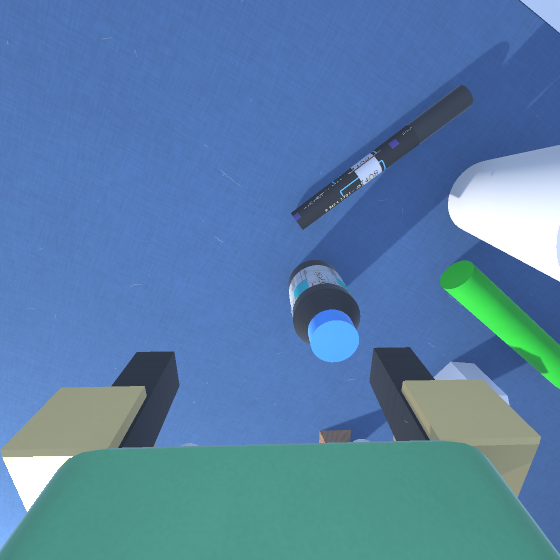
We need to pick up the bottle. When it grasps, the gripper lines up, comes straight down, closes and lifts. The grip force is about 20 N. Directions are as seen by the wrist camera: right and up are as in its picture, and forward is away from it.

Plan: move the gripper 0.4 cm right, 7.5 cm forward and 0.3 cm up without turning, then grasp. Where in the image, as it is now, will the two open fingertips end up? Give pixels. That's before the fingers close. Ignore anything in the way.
(225, 327) and (341, 325)

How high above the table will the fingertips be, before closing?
7.4 cm

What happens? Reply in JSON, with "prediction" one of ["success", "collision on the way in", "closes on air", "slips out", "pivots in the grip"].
{"prediction": "collision on the way in"}

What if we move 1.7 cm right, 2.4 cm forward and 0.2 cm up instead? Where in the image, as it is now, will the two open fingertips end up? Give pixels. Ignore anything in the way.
(233, 347) and (392, 345)

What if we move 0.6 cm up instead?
(177, 351) and (370, 348)

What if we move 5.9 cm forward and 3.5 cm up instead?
(213, 275) and (339, 273)

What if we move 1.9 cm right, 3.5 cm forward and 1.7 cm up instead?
(241, 312) and (387, 309)
